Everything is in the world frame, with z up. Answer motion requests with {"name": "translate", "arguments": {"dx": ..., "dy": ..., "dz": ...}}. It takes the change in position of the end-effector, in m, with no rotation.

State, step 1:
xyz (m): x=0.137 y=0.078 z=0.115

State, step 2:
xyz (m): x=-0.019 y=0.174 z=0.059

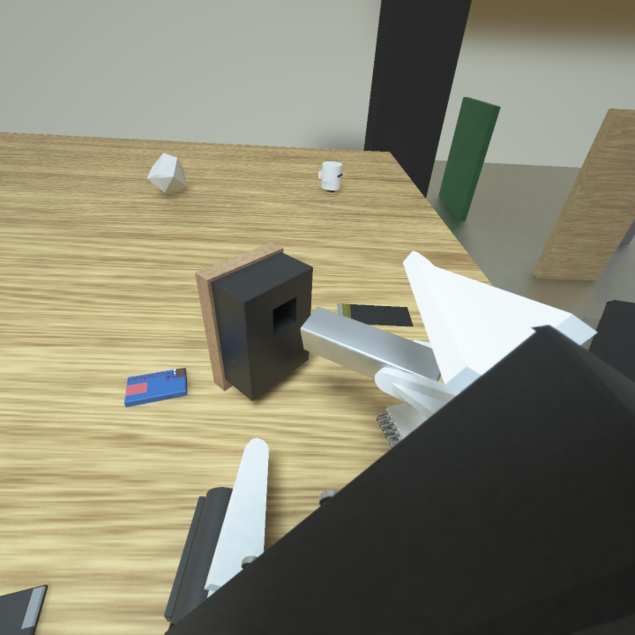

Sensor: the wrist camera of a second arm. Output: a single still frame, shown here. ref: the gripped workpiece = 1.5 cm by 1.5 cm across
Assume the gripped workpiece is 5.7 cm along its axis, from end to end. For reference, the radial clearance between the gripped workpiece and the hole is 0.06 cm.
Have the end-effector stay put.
{"name": "translate", "arguments": {"dx": 0.000, "dy": 0.000, "dz": 0.000}}
